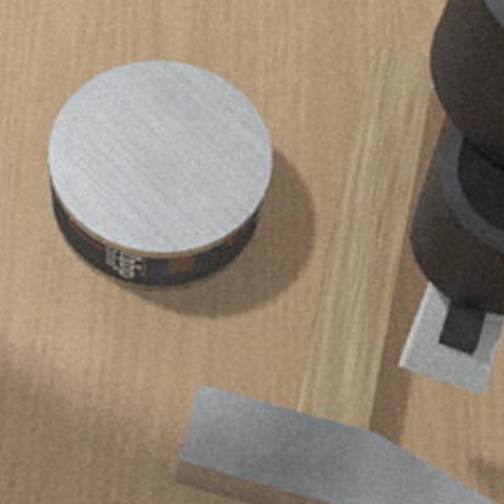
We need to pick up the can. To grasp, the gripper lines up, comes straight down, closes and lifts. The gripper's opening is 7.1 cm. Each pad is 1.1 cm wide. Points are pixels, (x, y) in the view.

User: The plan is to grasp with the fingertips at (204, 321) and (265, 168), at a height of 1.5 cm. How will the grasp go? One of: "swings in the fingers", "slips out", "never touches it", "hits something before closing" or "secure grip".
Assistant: hits something before closing
